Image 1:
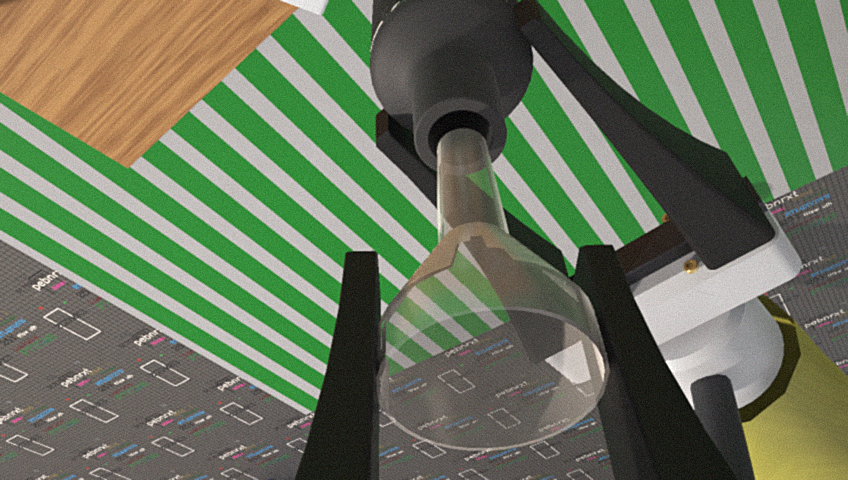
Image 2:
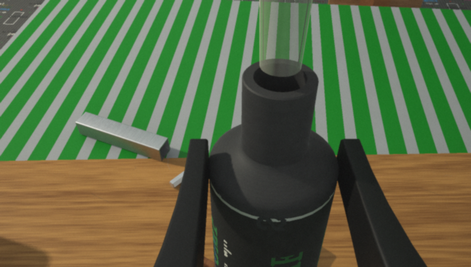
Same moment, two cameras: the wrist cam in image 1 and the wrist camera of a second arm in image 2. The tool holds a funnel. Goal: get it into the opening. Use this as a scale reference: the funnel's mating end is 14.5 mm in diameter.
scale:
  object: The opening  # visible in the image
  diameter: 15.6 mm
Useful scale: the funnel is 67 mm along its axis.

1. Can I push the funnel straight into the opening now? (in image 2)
Yes. It's lined up and straight, so push it straight in.
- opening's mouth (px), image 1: [460, 138]
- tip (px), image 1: [462, 149]
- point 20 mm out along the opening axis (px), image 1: [467, 190]
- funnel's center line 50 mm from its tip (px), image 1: [482, 307]
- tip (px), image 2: [280, 65]
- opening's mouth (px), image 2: [280, 77]
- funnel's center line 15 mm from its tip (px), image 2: [284, 14]
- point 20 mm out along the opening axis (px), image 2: [285, 9]
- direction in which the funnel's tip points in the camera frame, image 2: [0.00, 0.77, 0.64]
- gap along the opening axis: 3.9 mm
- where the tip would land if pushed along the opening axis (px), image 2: [279, 77]
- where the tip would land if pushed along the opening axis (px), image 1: [461, 140]
